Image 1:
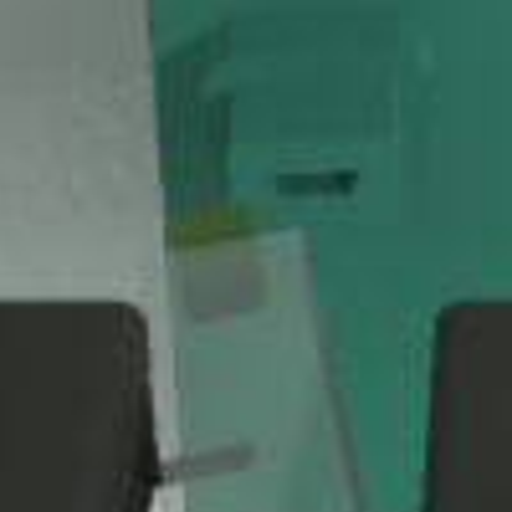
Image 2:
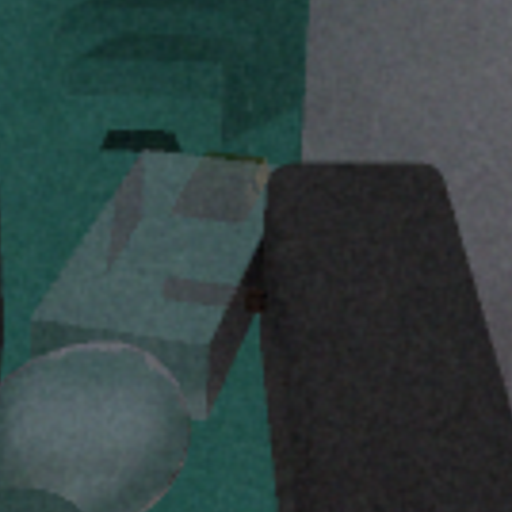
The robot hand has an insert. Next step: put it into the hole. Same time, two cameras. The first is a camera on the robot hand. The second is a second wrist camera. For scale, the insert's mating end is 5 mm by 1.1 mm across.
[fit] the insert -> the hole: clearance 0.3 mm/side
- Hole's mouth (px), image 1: [315, 184]
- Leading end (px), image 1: [208, 215]
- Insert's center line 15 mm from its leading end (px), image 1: [242, 400]
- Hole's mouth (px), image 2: [141, 141]
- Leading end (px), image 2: [235, 160]
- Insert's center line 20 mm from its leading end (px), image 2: [158, 297]
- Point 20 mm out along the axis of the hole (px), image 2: [116, 289]
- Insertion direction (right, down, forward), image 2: [0.08, -0.53, 0.84]
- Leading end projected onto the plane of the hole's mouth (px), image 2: [236, 145]
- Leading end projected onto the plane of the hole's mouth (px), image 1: [211, 189]
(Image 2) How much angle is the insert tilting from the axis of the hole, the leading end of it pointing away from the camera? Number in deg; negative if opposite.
1
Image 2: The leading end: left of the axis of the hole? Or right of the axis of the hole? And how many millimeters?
7 mm right
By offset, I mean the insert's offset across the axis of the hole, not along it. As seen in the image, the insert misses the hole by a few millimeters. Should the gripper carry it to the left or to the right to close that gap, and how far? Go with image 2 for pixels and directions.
To the left, 7 mm
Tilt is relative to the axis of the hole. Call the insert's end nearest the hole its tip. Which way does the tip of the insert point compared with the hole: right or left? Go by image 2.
Right
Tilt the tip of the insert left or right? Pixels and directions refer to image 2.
Left
